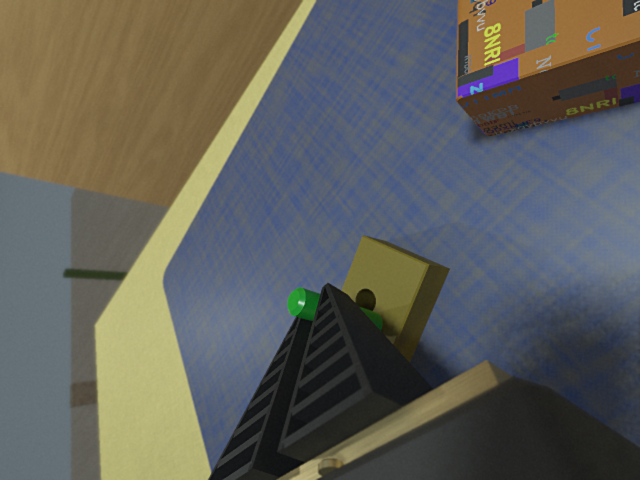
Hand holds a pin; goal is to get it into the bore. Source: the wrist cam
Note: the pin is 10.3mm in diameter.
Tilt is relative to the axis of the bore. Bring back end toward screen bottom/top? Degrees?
Toward screen bottom, 14°
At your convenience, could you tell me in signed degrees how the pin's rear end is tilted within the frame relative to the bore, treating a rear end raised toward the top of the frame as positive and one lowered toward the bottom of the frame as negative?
+14°
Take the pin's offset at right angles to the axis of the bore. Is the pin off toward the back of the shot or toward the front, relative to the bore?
Toward the front
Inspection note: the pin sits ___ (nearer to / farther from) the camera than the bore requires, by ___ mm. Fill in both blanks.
Nearer to, 5.3 mm
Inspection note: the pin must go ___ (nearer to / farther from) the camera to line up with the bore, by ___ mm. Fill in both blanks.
Farther from, 5.3 mm
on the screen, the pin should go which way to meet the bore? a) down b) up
b
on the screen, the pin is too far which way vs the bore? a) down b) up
a
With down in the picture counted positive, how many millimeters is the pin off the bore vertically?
10.1 mm
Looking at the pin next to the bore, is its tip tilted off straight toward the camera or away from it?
Its tip is tilted off toward the camera.
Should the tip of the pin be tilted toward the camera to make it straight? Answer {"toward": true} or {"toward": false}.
{"toward": false}
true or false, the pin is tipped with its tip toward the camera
true
